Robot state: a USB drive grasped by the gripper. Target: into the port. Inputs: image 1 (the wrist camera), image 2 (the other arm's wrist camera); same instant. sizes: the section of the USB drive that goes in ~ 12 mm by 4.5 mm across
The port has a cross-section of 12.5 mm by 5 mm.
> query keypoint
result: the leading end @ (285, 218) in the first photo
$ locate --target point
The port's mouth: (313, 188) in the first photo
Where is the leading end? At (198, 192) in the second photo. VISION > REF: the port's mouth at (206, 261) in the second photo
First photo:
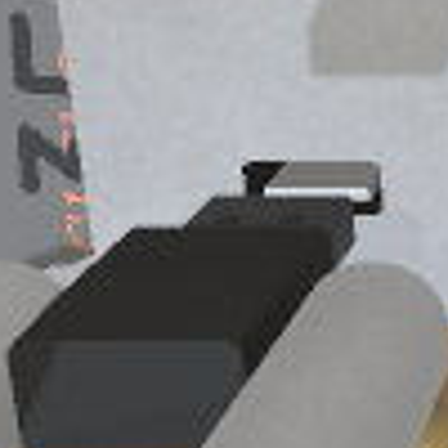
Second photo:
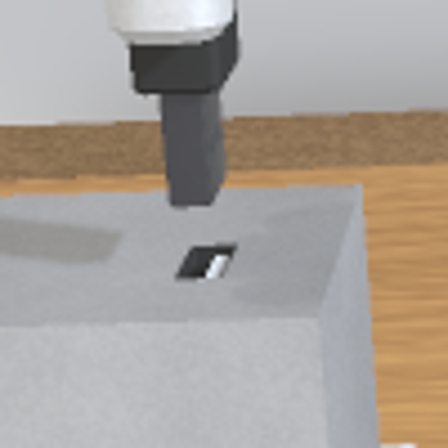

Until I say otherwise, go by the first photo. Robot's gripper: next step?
It's lined up and straight, so push it straight in.
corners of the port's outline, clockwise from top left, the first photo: (241, 162), (379, 162), (383, 213), (247, 213)
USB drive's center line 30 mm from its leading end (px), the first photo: (139, 391)
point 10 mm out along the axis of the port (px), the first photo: (277, 230)
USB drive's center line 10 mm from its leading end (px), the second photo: (190, 97)
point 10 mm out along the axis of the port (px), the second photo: (197, 168)
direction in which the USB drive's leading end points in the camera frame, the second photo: [0.04, 0.91, 0.41]
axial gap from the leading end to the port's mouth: 7.5 mm
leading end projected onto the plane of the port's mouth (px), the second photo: (205, 262)
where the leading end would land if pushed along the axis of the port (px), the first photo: (311, 187)
